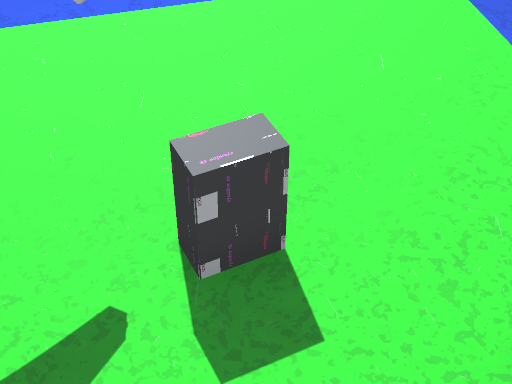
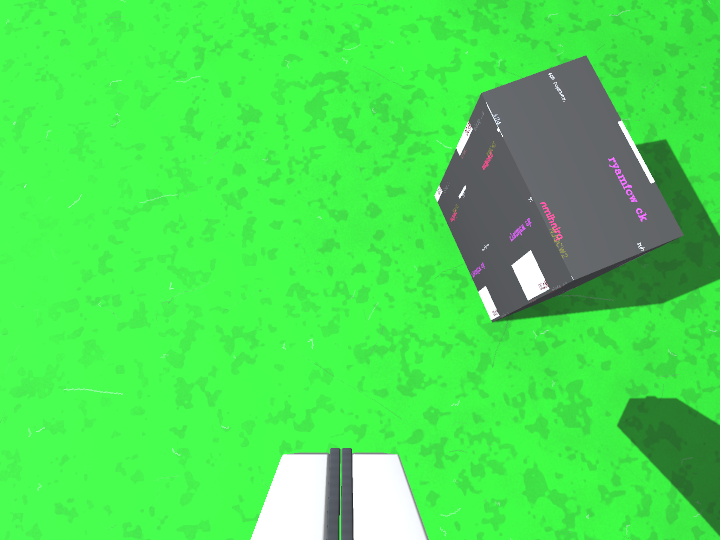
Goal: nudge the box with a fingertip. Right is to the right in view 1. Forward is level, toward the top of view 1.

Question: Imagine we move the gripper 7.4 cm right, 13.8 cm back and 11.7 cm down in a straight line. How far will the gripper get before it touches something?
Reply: All the way
